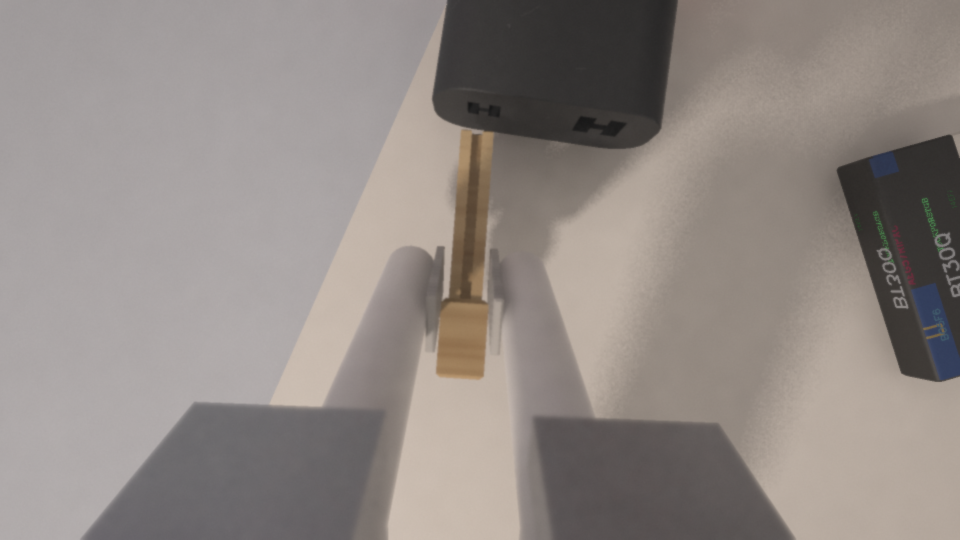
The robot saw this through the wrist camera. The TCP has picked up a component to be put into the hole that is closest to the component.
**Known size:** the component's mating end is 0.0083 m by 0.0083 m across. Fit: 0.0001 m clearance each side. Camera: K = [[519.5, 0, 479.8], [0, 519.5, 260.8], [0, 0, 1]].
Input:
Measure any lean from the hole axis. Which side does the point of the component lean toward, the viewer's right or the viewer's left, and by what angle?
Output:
The viewer's left, 4.3°
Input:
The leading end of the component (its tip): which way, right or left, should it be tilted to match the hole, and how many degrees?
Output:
Right, 4.3°
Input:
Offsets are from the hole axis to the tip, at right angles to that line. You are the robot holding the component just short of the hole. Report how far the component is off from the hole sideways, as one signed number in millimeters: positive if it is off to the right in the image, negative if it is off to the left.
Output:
-0.8 mm
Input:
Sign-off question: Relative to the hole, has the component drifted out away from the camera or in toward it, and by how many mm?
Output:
Out away from the camera, 1.3 mm
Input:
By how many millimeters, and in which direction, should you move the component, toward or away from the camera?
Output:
1.3 mm toward the camera
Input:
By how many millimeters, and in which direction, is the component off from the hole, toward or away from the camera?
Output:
1.3 mm away from the camera
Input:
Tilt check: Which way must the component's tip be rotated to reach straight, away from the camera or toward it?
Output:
The tip must be rotated 1.5° toward the camera.
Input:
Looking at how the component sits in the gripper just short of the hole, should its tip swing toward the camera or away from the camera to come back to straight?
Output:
Its tip should swing 1.5° toward the camera.
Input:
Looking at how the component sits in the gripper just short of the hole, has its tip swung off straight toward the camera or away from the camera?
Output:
Its tip has swung 1.5° away from the camera.
